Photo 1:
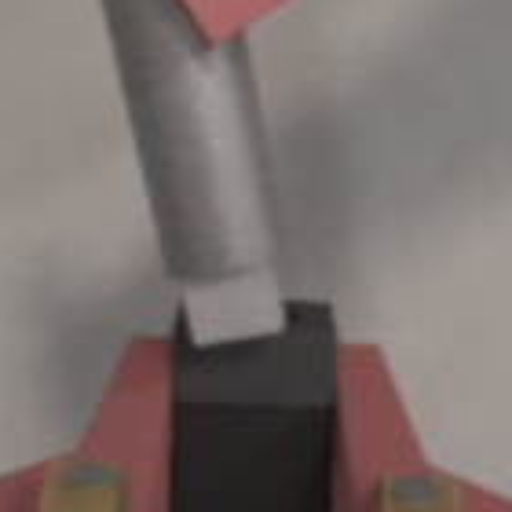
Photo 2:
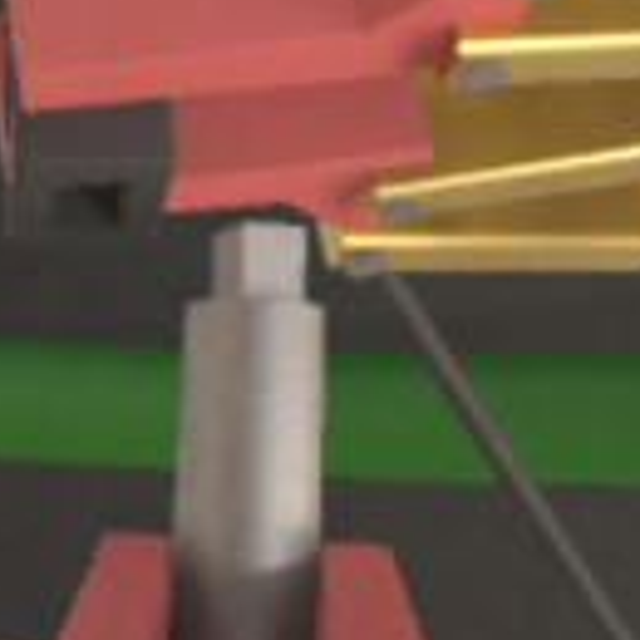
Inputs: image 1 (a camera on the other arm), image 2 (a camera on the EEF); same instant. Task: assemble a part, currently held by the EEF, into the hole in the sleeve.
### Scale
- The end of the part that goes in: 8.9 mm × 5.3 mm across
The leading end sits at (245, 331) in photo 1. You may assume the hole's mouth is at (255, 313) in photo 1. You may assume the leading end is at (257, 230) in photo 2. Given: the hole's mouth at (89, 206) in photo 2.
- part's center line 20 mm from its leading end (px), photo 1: (199, 132)
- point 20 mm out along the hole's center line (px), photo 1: (261, 132)
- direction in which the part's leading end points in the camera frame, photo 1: [0.22, 0.98, 0.00]
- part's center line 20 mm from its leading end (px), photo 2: (249, 455)
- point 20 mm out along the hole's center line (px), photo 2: (100, 424)
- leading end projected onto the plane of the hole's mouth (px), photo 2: (255, 210)
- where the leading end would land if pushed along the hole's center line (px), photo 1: (244, 352)
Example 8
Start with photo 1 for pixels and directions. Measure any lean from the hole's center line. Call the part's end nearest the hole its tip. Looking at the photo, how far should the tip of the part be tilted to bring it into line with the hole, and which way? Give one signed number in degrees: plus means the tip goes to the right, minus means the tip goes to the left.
-14.5°
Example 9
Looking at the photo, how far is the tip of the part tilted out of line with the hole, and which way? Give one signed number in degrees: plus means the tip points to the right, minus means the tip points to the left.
14.5°
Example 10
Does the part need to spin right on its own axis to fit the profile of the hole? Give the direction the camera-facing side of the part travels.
yes
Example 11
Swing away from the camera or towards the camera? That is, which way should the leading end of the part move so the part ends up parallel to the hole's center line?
away
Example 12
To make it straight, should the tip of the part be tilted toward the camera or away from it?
The tip should be tilted 4.5° away from the camera.
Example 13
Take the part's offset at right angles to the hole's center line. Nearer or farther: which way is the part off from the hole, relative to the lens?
Nearer
